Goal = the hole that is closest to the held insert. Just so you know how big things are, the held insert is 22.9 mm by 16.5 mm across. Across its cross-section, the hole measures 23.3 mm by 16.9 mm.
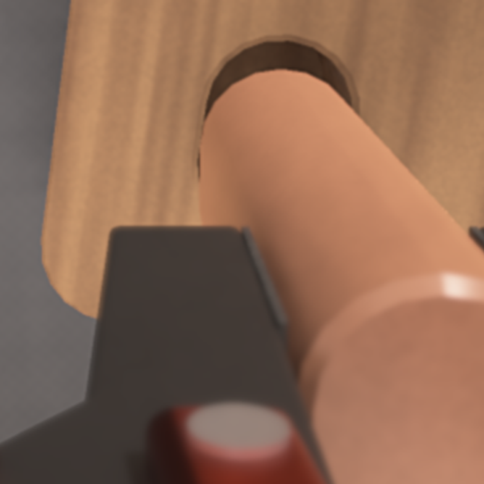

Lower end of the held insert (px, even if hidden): (276, 174)
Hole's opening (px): (275, 141)
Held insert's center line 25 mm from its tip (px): (316, 248)
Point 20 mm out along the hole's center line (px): (300, 185)
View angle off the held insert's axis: 17°
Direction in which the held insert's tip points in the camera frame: [0.00, -0.21, 0.98]

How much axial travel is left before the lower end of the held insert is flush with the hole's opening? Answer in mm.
Hard to tell from nearly end-on: probably 5 to 22 mm. A look from the side would settle it.
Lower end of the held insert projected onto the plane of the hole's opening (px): (262, 148)
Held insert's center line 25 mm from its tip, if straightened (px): (312, 243)

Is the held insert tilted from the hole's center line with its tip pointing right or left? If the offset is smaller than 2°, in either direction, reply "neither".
neither

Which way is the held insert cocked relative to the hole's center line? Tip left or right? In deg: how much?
1° left

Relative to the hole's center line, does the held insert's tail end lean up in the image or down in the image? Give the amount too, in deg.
1° down

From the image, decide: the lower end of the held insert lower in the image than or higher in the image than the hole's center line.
Lower

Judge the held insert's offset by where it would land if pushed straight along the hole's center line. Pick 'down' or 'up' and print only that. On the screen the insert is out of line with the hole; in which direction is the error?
down

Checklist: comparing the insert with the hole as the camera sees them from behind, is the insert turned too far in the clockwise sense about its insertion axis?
No

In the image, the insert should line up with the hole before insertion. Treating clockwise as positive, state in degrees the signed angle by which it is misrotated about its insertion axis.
-7°

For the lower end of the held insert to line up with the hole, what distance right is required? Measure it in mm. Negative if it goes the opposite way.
1.4
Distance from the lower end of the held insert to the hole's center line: 1.6 mm
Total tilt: 1°
